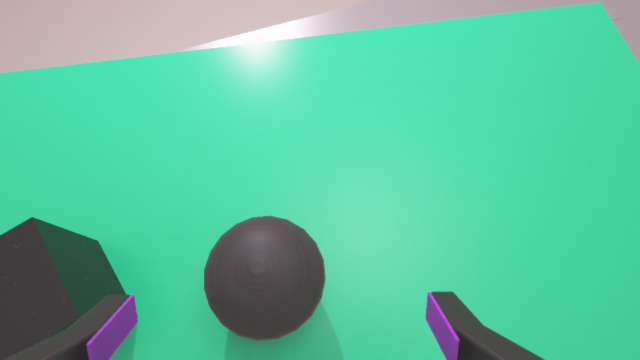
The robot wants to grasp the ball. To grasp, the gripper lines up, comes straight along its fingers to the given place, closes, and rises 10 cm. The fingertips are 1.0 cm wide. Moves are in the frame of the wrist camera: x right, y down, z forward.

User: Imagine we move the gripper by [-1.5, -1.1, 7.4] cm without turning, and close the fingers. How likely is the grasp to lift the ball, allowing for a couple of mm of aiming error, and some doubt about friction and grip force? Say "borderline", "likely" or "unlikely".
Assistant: likely

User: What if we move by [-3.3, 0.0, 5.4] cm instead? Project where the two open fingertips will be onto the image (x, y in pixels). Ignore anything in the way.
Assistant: [126, 268] and [326, 266]

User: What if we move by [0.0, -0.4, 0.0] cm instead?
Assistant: [136, 296] and [426, 293]

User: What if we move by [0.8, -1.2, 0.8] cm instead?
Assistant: [171, 267] and [441, 265]
